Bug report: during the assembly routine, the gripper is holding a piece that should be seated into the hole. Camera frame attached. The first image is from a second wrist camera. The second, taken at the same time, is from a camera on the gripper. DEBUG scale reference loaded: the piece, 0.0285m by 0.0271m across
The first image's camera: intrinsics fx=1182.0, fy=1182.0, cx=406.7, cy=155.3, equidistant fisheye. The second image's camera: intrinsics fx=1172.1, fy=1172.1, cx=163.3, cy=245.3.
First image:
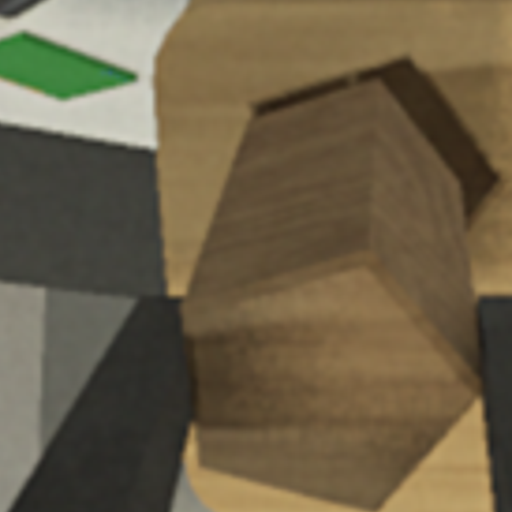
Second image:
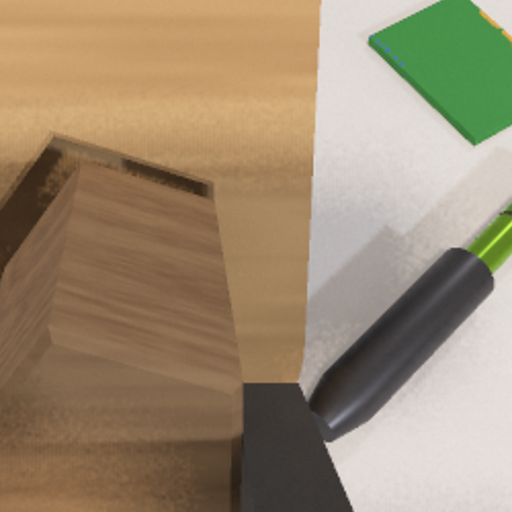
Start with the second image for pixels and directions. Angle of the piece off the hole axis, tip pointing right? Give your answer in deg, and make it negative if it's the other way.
0
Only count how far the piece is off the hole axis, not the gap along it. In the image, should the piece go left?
Yes
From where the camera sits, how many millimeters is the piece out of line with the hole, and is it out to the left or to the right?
3.0 mm, to the right
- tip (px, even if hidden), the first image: [344, 181]
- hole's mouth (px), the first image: [367, 181]
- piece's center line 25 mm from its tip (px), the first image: [335, 264]
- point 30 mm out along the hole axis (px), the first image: [360, 286]
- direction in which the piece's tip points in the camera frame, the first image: [-0.01, -0.35, 0.94]
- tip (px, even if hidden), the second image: [121, 262]
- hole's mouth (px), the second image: [98, 261]
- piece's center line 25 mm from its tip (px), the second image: [115, 344]
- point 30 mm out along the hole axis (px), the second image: [86, 360]
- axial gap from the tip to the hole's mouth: 0.3 mm
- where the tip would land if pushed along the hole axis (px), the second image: [121, 262]
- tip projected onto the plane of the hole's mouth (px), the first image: [344, 180]
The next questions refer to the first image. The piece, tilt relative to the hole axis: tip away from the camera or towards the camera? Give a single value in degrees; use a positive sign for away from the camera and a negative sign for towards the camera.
0
